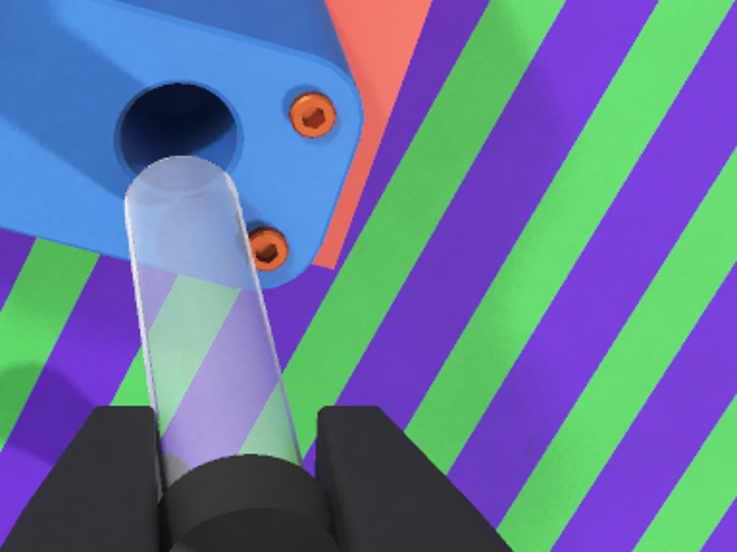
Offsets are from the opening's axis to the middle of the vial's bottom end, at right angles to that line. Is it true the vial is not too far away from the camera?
No

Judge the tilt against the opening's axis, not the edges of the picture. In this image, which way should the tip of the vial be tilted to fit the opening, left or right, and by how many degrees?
Right, 3 degrees

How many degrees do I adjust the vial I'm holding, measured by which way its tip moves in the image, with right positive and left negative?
3°

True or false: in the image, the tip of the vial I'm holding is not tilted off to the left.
False

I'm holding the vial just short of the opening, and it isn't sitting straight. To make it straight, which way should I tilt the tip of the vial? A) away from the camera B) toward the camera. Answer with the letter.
A

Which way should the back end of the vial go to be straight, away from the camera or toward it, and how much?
Toward the camera, 10 degrees.
